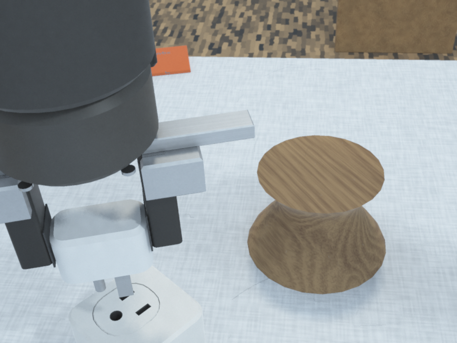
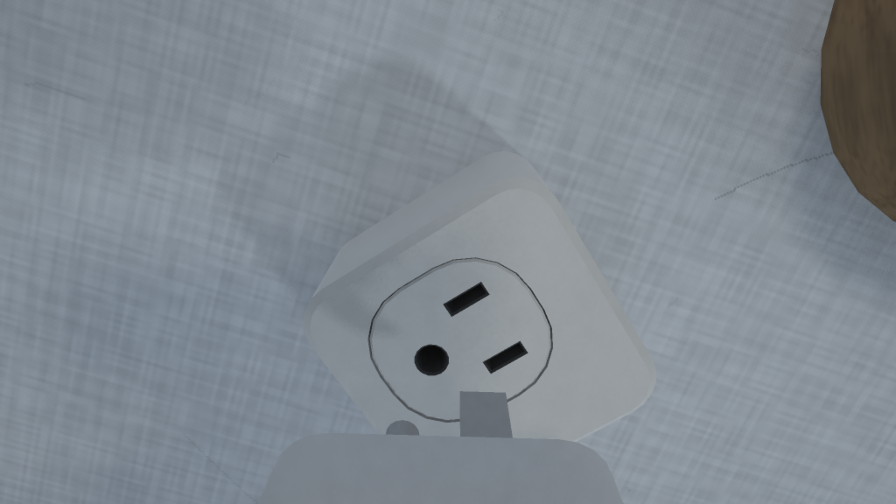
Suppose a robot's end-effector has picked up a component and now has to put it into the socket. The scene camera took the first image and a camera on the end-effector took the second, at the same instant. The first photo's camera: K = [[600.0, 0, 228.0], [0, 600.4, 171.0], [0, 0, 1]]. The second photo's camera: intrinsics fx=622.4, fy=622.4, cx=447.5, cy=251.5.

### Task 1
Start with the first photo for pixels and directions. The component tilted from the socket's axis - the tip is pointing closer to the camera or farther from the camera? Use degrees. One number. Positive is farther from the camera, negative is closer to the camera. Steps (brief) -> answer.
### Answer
If it were straight, the component would be seen about 43° from end-on
It's seen about 43° from end-on
Its tail end leans 43 - 43 = 0°
Answer: 0
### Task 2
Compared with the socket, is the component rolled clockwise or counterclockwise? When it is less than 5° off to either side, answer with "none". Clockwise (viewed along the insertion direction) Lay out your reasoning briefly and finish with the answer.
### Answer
Across its tip, its midline runs from [95, 289] to [132, 283]
Matched to the socket, that would run from [98, 297] to [129, 276]
So it's rolled about 34° clockwise
Answer: Clockwise
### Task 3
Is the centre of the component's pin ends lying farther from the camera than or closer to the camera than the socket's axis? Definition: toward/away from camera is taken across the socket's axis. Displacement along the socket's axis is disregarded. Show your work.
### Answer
The first photo: tip at [114, 286], socket at [126, 308]
The second photo: tip at [444, 434], socket at [460, 343]
Let g be the gap along the axis, d the offset away from the first photo's camera, and s the offset to the right in the first photo
s ≈ -3.0 mm
In the first photo it looks 10.5 mm out along the axis: 0.65 g + 0.76 d + 0.01 s = 10.5
In the second photo it looks 12.6 mm out along the axis: 0.43 g - 0.9 d - 0.07 s = 12.6
Solving: g = 20.7 mm, d = -3.9 mm
Answer: Closer
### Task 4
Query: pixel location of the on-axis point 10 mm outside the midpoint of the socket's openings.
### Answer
[123, 294]
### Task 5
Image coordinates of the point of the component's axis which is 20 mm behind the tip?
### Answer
[106, 254]
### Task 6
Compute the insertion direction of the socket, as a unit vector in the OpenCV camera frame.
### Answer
[0.05, 0.79, 0.62]
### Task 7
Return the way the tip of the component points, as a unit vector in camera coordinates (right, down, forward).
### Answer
[0.05, 0.79, 0.61]
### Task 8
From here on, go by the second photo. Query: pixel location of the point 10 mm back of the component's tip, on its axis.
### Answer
[443, 479]
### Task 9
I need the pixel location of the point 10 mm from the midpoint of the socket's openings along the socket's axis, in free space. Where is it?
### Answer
[461, 371]
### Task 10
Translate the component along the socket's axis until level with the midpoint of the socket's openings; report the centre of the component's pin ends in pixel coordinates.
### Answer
[445, 365]
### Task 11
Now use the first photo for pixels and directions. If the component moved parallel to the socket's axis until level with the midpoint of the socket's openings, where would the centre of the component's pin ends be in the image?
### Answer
[121, 316]
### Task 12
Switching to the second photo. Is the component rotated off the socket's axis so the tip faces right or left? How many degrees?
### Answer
0°
